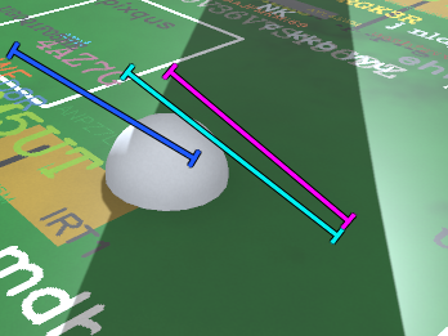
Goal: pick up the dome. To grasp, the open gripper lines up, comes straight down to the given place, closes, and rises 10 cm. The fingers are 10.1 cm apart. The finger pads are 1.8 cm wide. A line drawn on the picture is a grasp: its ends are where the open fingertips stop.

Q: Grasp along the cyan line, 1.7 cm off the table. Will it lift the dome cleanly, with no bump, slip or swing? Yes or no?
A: No
